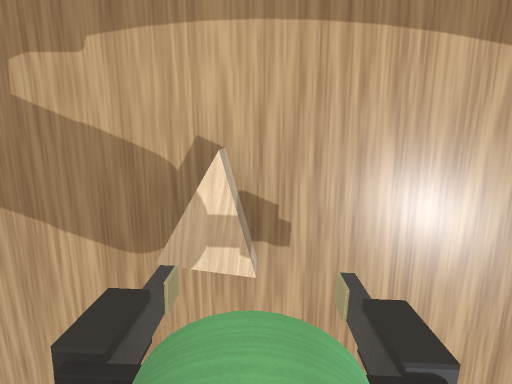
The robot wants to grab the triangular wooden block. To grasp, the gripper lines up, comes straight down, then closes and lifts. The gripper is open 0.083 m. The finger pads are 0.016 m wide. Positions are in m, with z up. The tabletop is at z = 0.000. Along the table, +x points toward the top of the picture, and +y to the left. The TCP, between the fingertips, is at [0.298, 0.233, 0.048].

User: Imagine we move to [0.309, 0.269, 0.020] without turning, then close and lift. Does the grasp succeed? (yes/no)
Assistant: yes

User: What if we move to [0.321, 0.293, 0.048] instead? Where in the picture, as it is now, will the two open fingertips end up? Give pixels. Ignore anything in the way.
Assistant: [62, 238] and [221, 244]
